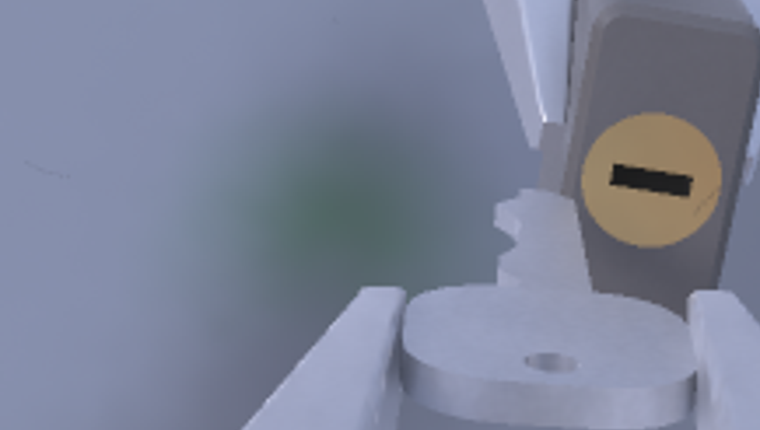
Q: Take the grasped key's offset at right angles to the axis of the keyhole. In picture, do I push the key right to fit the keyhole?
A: Yes

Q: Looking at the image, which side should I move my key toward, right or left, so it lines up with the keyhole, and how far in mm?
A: Right, 11.9 mm

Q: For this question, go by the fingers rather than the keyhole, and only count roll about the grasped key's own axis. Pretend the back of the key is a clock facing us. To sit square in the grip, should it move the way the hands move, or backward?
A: It should move backward, 4.0°.

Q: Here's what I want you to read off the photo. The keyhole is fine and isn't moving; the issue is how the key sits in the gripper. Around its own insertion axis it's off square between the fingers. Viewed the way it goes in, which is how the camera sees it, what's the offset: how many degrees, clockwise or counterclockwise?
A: 4.0 degrees clockwise

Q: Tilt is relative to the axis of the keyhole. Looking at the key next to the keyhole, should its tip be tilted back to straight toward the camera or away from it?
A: Its tip should be tilted back toward the camera.

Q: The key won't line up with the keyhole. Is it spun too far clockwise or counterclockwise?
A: It's spun 5.6° too far counterclockwise.

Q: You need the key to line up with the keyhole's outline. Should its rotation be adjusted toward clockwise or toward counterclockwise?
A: It should be adjusted toward clockwise.
